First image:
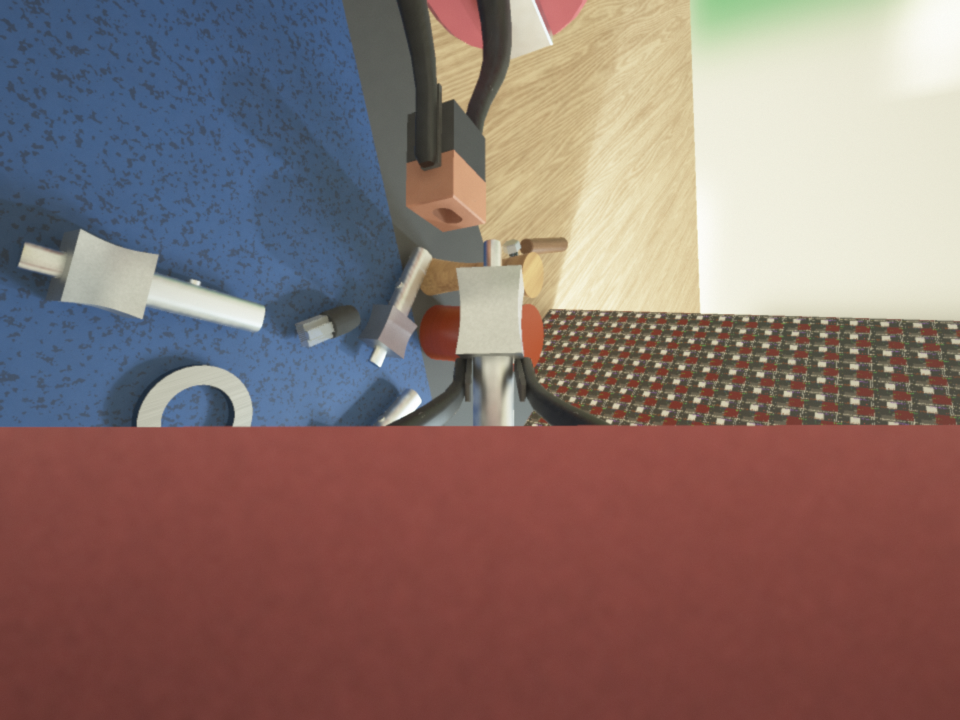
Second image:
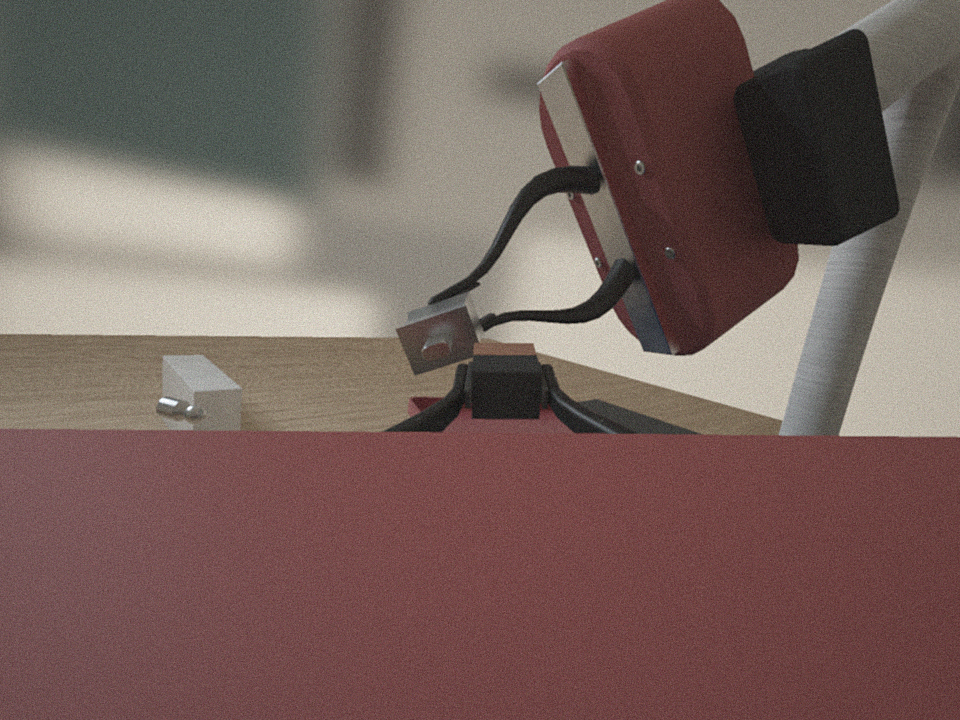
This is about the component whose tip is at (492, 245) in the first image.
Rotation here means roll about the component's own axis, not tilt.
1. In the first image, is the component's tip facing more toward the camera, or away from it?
Away
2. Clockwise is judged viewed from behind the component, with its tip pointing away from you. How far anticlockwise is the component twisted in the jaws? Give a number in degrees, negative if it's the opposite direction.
+7
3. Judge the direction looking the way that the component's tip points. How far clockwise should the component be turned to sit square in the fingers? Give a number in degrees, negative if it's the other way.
+7
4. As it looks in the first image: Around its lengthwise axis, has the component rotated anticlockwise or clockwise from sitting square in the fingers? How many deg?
Anticlockwise, 7 degrees
